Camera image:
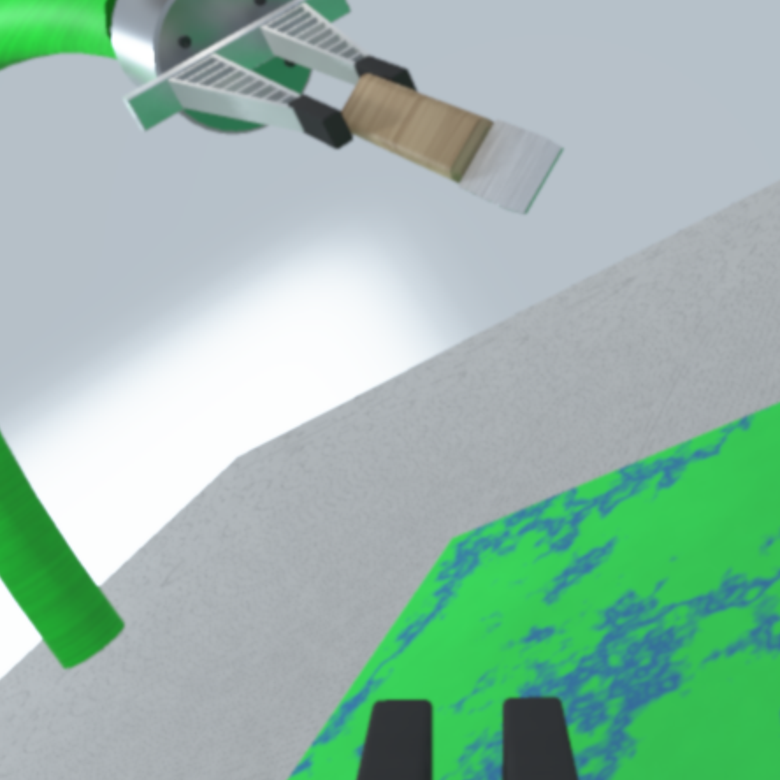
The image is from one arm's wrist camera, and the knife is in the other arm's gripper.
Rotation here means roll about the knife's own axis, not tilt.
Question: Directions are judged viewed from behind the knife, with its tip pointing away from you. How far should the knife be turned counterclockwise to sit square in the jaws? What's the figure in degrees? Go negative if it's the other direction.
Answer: 30.1
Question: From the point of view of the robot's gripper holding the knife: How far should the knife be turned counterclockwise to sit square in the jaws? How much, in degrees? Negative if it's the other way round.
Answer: 30.1
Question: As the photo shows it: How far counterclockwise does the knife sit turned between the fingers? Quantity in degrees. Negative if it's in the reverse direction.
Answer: 30.1
